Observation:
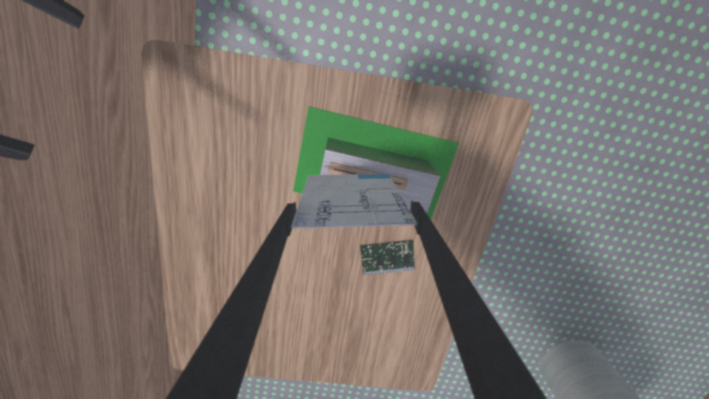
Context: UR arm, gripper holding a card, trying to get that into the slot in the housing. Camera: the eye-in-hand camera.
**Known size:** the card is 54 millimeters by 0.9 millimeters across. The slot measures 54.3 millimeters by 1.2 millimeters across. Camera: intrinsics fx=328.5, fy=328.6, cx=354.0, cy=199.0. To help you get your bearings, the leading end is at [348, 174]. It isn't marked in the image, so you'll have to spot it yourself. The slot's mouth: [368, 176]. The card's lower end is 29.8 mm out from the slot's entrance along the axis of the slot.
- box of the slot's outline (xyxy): [335, 168, 400, 184]
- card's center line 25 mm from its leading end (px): [349, 185]
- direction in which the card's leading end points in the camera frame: [-0.05, -0.32, 0.94]
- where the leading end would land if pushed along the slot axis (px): [348, 162]
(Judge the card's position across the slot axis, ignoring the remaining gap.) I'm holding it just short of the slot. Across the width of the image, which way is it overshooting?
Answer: To the left.
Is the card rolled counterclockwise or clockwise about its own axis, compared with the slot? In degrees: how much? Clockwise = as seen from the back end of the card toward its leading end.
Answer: 14° counterclockwise
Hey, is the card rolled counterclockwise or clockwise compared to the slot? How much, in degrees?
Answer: 14° counterclockwise
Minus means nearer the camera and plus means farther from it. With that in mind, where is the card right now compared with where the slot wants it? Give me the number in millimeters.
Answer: -13 mm
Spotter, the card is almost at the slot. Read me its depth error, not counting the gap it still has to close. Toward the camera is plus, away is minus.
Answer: +13 mm
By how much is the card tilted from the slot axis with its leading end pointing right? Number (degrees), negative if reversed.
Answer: -2
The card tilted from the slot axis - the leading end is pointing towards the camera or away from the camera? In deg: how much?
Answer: 4° away
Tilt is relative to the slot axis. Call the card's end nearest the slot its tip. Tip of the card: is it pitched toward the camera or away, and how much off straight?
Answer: Away, 4°
